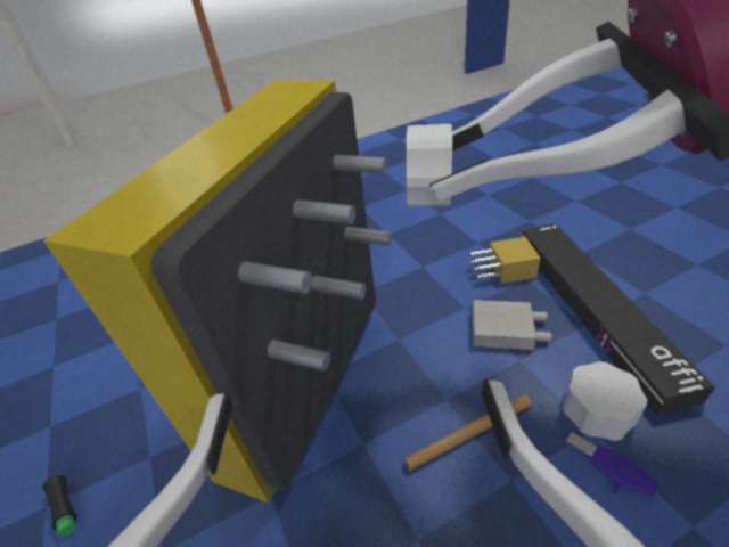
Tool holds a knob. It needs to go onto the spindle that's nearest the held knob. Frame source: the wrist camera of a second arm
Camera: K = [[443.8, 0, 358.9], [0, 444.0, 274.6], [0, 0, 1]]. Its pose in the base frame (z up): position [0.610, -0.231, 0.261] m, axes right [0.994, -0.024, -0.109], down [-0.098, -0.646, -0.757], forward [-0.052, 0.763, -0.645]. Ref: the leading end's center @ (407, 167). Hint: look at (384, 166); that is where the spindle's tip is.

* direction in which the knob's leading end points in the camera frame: [-0.99, -0.01, 0.16]
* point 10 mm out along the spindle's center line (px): (406, 167)
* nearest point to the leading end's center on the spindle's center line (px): (405, 167)
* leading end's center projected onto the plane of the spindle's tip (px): (387, 165)

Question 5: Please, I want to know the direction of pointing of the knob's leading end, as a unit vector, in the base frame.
[-0.99, 0.15, 0.01]

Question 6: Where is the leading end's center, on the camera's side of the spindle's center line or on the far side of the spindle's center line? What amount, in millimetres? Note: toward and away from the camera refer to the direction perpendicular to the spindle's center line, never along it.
far side, 3.3 mm

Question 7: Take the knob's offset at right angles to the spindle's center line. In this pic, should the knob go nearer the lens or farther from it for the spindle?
Nearer

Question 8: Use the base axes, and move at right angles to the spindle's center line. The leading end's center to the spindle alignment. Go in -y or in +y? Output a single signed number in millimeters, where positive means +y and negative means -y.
-2.8

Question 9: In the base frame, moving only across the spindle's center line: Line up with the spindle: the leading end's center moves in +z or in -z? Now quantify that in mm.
+z, 1.3 mm

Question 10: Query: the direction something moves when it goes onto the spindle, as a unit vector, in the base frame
[-0.93, 0.38, 0.00]

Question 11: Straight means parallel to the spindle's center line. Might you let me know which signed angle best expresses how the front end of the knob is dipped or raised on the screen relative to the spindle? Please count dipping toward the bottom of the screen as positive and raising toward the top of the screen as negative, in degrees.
+6°

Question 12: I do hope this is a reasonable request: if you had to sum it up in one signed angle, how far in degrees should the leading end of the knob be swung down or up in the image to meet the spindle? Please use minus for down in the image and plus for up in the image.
+6°

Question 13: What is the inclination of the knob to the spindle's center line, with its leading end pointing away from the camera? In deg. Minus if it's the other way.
-12

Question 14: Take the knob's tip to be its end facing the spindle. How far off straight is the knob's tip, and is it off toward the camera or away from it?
12°, toward the camera
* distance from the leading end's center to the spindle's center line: 3.3 mm
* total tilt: 13°
